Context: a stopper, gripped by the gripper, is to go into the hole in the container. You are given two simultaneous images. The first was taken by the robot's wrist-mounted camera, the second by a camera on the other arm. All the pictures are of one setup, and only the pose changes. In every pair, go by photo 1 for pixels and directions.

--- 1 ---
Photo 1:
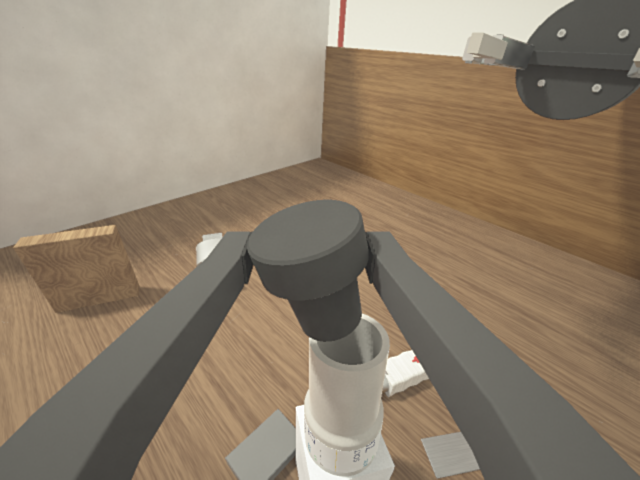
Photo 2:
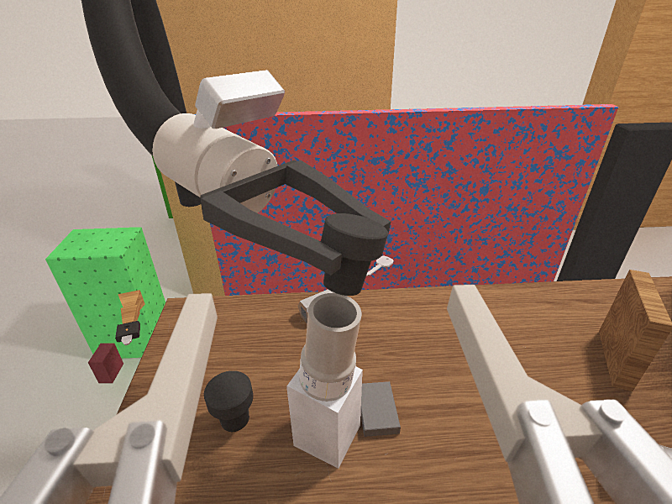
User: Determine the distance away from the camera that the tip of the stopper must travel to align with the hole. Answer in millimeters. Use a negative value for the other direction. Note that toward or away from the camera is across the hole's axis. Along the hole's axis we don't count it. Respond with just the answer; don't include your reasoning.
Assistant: 4.5

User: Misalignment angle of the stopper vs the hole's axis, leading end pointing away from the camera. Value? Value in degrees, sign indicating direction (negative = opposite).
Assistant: 6

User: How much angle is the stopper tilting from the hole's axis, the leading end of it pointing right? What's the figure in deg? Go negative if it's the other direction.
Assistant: 14

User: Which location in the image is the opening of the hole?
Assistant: (349, 337)

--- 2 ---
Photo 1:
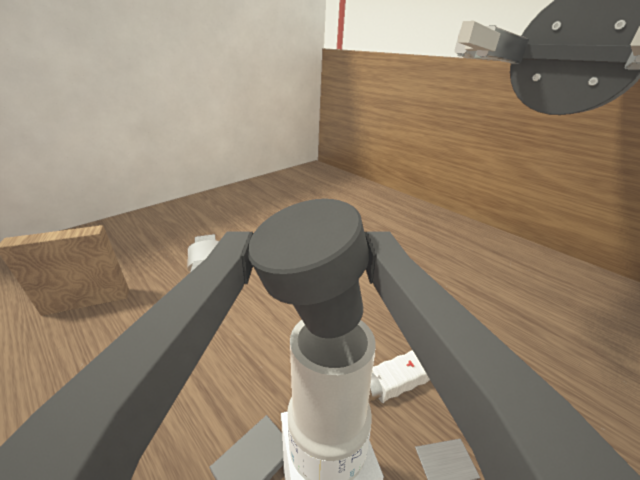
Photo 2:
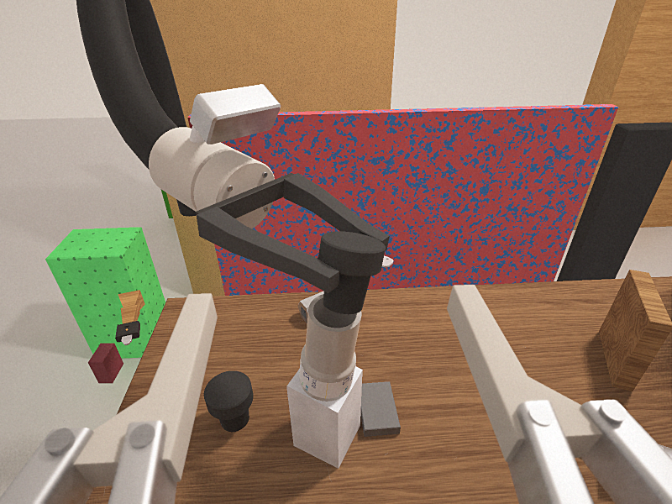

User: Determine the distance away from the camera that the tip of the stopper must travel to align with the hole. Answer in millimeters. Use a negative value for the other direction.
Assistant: -5.7

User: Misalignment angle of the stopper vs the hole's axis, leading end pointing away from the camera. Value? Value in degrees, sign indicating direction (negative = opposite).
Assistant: 11

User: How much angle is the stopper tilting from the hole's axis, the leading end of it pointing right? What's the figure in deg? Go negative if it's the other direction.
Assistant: 15

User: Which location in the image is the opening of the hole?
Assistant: (332, 339)

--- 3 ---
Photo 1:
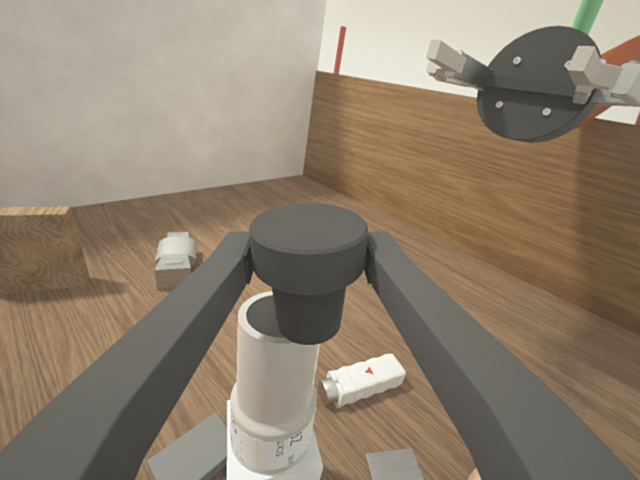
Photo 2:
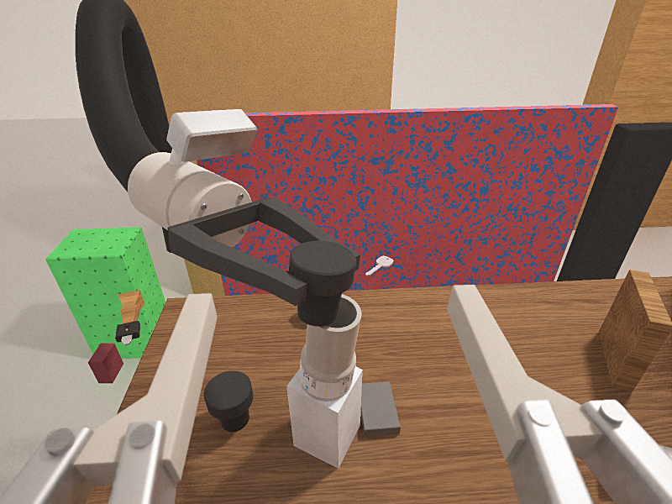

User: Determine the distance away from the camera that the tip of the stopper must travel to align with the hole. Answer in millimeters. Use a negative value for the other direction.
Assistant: 5.7

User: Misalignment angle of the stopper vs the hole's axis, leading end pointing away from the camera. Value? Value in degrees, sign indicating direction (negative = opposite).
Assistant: 5

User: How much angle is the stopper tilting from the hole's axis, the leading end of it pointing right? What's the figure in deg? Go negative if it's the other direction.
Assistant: 6

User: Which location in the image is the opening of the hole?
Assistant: (281, 313)

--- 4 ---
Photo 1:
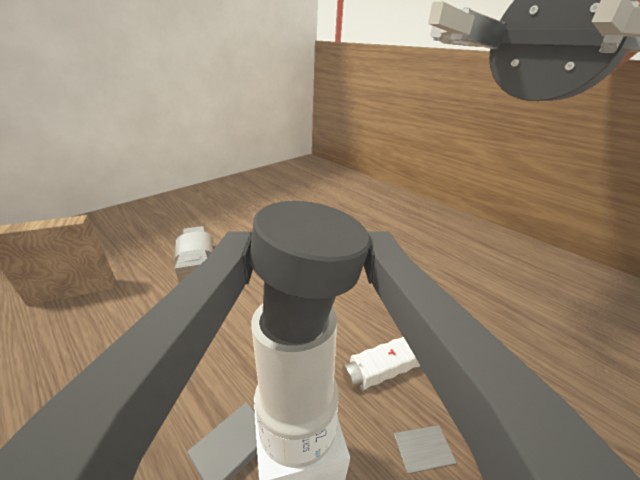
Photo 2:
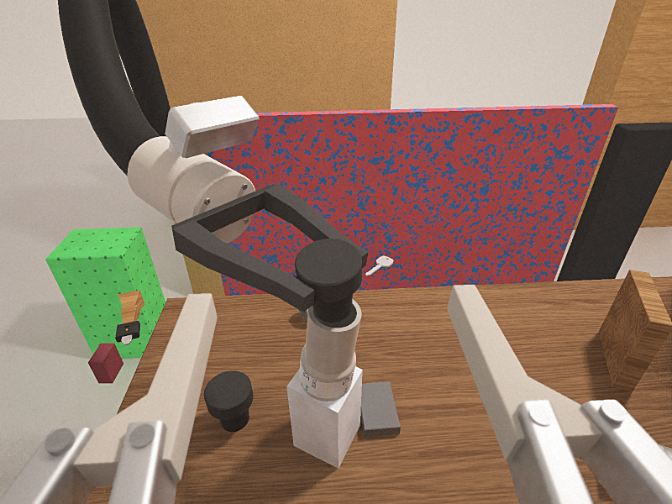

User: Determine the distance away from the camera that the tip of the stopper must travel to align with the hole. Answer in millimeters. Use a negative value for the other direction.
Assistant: 2.5

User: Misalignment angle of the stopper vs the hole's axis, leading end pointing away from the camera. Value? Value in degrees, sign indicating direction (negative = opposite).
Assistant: 4

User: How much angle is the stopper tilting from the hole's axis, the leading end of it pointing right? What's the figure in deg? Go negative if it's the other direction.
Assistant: -10

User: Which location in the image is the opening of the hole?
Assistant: (294, 318)

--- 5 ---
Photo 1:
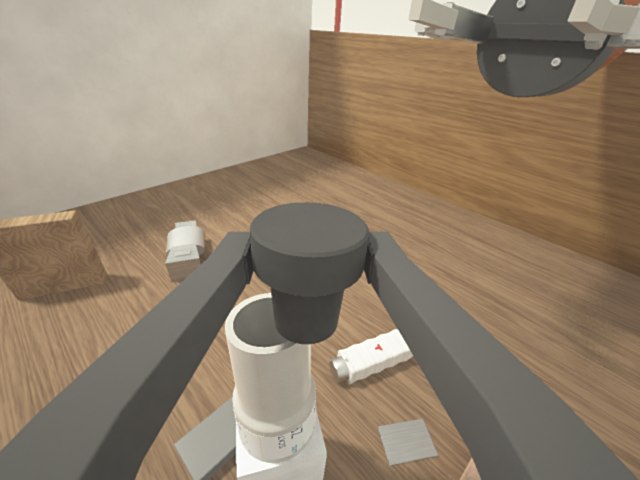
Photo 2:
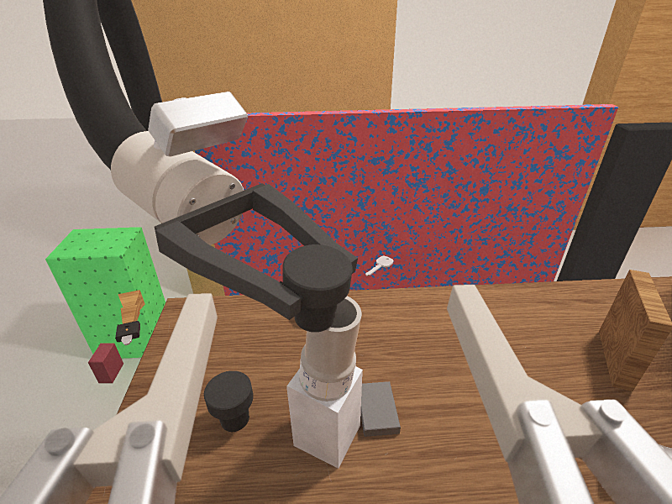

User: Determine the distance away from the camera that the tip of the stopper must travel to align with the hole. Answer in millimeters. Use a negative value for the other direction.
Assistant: 6.1

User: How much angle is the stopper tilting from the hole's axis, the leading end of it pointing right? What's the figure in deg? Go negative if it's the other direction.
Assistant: -2

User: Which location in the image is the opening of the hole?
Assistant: (268, 319)
